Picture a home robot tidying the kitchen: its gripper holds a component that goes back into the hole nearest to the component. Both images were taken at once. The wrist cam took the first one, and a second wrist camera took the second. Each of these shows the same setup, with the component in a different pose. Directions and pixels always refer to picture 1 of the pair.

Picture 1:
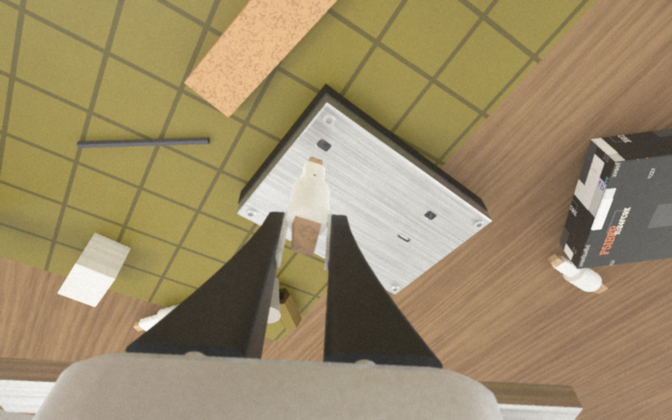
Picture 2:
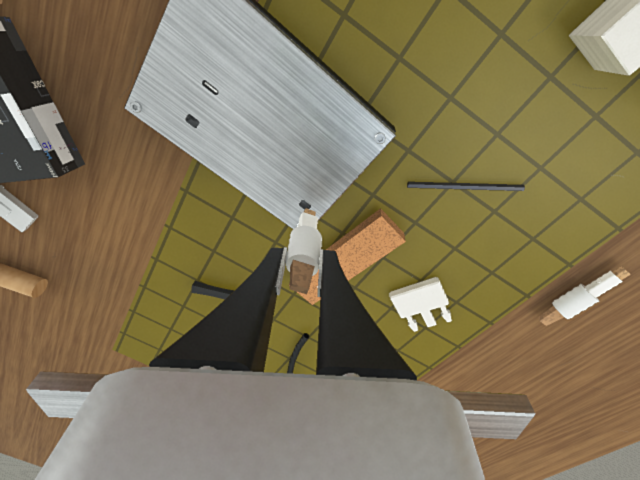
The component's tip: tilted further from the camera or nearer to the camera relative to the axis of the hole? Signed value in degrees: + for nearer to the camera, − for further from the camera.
-3
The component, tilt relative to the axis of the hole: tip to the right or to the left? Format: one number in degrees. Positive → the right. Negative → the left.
4
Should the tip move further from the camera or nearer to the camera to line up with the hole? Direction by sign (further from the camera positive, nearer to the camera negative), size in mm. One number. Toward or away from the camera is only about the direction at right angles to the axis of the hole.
-1.5
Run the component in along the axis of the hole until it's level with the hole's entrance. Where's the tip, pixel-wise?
(315, 148)

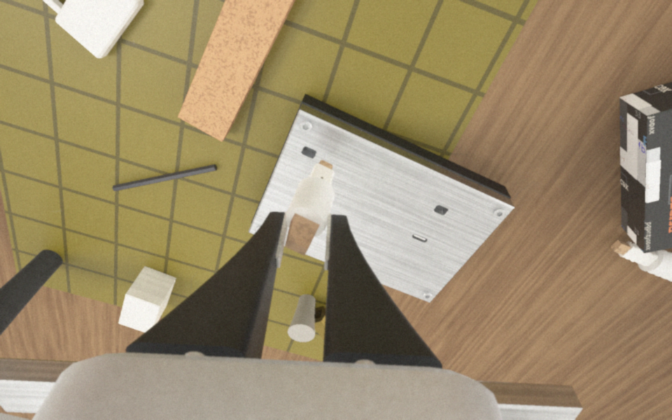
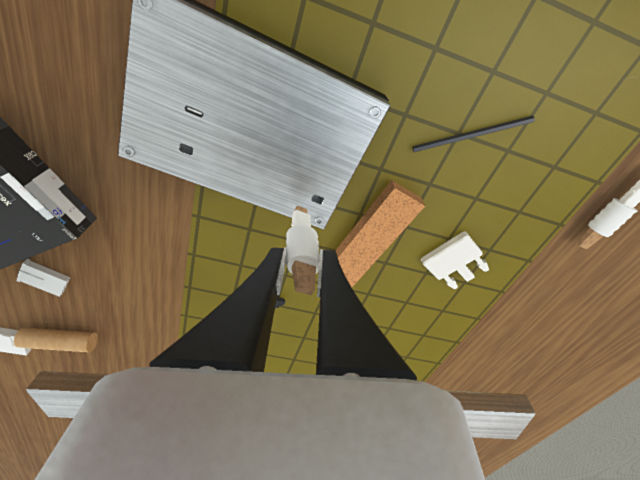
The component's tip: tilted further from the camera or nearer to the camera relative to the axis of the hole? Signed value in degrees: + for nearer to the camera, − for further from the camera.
-1
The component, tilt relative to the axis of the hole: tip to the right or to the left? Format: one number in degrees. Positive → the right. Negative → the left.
4
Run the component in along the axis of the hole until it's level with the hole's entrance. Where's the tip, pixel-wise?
(327, 154)

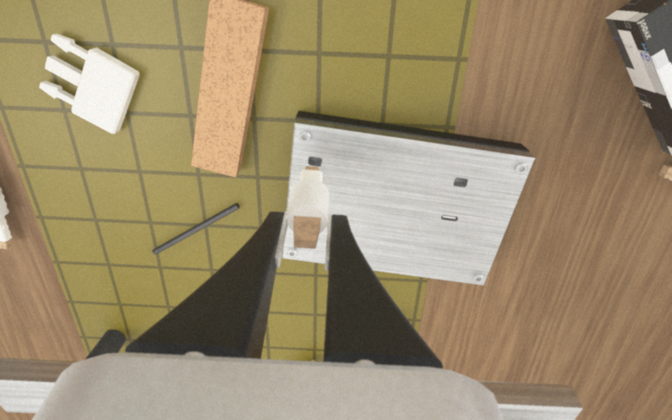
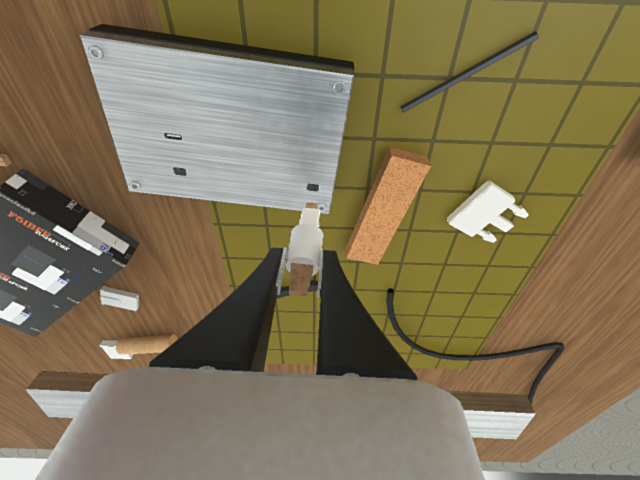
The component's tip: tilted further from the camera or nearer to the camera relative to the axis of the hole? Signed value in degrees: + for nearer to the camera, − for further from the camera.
0
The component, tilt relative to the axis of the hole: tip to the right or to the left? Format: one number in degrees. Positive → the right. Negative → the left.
-3
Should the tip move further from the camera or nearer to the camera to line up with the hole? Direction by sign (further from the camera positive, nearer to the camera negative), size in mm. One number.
1.5
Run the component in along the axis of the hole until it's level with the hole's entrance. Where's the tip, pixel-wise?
(314, 158)

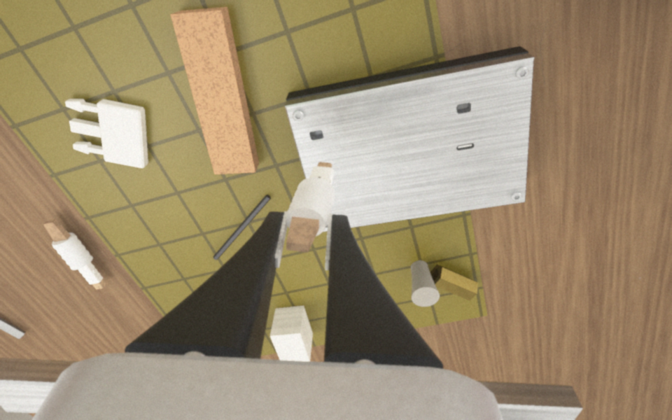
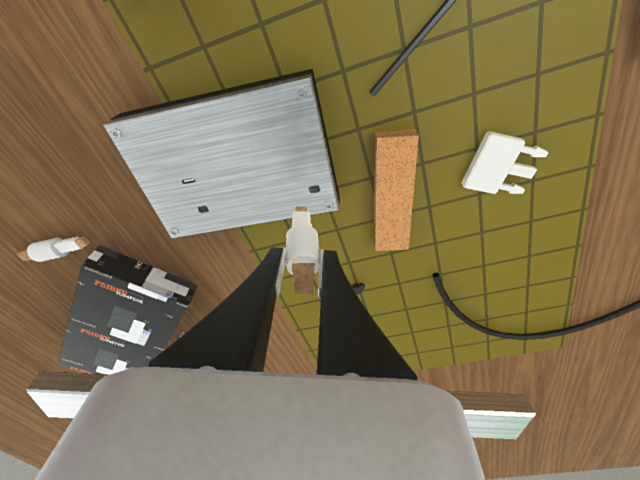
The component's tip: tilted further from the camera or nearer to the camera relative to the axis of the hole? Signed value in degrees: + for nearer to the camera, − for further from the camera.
-1
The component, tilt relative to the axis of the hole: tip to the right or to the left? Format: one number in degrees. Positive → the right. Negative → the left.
6
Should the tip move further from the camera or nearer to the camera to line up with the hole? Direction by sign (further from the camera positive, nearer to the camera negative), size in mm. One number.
-1.9
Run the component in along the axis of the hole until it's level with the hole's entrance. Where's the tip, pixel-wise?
(328, 140)
